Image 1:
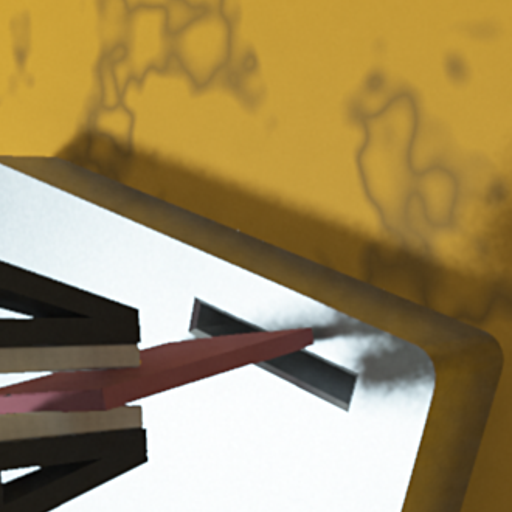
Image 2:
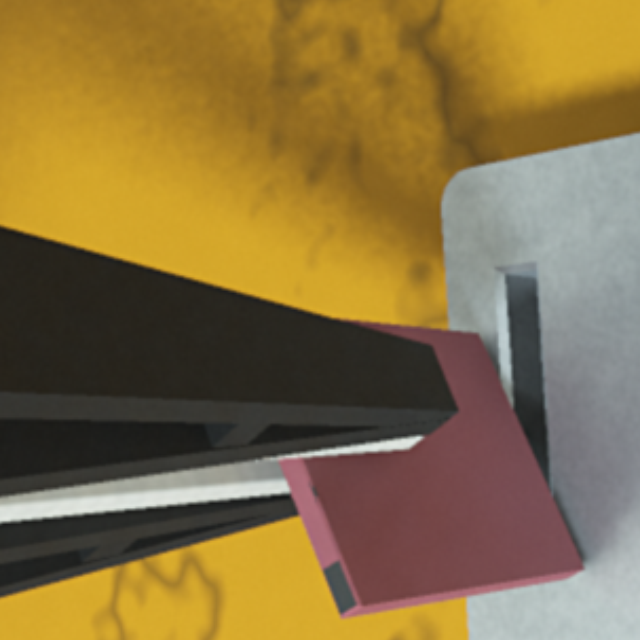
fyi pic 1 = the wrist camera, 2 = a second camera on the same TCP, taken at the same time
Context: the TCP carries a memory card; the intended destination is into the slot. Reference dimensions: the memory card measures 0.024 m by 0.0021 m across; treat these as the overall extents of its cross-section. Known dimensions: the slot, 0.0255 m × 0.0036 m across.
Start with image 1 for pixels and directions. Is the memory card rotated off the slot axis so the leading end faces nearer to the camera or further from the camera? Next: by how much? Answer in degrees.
Nearer, 0.6°

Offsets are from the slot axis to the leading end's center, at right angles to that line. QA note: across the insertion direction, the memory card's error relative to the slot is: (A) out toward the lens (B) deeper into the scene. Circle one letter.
B

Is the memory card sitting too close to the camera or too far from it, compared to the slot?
Too far

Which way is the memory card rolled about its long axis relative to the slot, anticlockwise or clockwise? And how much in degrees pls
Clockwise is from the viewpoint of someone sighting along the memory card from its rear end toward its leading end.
Anticlockwise, 24.7°

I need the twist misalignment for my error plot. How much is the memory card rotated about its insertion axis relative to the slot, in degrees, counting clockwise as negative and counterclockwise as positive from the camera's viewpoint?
24.7°

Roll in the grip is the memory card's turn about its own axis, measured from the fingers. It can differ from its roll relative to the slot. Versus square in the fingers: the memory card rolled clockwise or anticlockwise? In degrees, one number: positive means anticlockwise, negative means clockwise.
-0.1

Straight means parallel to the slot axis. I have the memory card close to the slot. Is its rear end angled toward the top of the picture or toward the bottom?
Bottom
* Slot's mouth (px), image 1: (267,351)
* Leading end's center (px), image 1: (238,342)
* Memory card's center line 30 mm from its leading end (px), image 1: (42,399)
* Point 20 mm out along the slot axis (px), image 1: (145,372)
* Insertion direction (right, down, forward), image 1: [0.67, -0.12, 0.73]
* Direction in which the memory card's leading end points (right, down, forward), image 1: [0.66, -0.21, 0.72]
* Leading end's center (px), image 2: (523,453)
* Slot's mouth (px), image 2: (525,410)
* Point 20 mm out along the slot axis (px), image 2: (378,416)
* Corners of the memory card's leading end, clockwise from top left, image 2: (463,344), (479,333), (586,569), (568,579)
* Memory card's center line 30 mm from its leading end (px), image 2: (306,459)
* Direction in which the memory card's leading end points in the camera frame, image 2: [0.51, 0.02, 0.86]
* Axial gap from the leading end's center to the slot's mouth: 1.0 mm
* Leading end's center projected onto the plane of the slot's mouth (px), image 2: (529,453)
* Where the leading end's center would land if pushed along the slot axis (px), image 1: (244,341)

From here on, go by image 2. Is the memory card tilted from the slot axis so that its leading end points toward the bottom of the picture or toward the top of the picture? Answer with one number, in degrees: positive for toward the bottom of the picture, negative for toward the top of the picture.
1.7
